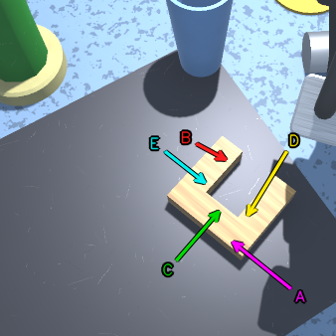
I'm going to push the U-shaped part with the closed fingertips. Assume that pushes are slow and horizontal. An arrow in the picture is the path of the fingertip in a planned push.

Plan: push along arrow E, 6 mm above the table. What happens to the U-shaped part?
It slides along with almost no turn.
